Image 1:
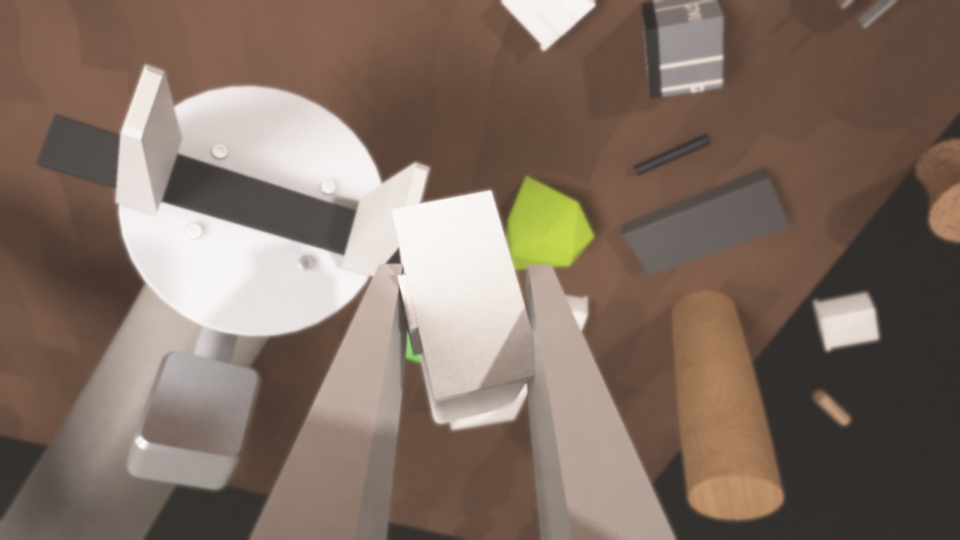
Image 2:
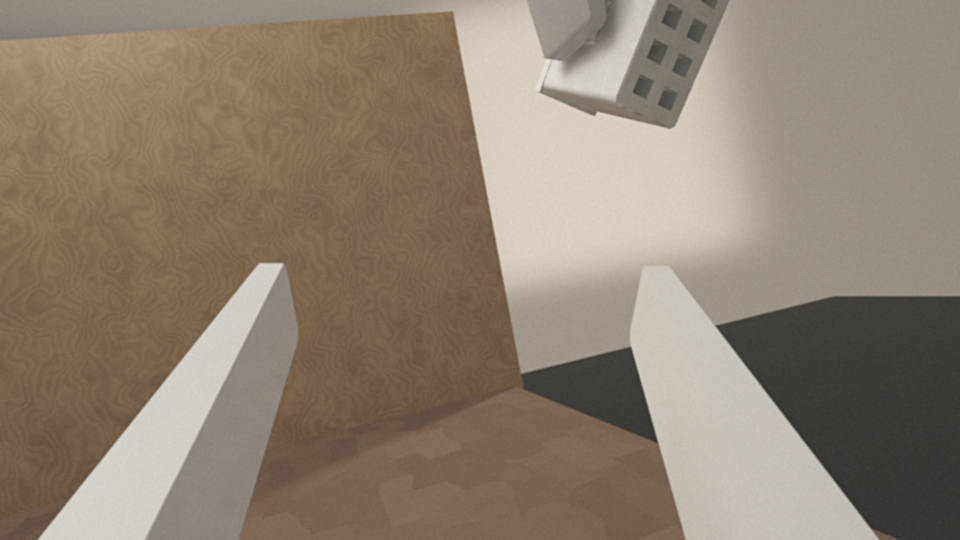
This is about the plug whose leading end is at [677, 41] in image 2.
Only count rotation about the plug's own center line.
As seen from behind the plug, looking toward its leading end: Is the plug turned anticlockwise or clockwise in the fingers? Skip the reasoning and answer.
Anticlockwise
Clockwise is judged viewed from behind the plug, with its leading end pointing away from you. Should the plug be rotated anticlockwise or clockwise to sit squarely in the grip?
Clockwise
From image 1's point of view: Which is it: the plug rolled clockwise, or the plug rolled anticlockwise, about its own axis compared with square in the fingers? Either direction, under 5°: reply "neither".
Anticlockwise
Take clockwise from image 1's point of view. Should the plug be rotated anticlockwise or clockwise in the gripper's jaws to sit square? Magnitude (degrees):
14.0° clockwise
